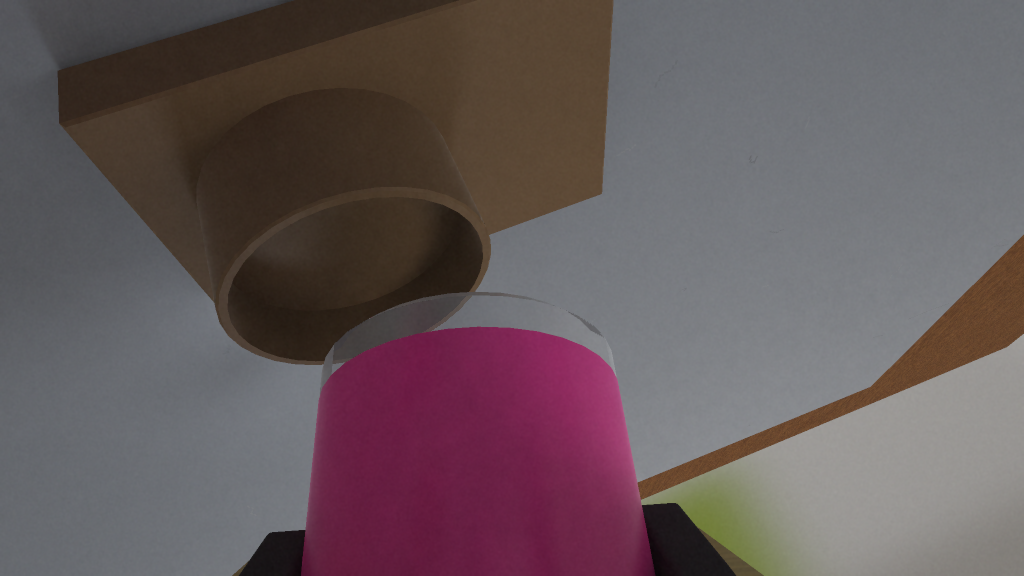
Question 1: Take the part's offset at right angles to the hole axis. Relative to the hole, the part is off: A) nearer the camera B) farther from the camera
A
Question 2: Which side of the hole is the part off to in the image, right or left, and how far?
Right, 11 mm
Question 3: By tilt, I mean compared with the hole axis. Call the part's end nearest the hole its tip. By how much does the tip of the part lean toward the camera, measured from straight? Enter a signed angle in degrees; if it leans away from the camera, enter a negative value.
-4°
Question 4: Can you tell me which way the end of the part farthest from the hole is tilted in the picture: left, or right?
Left
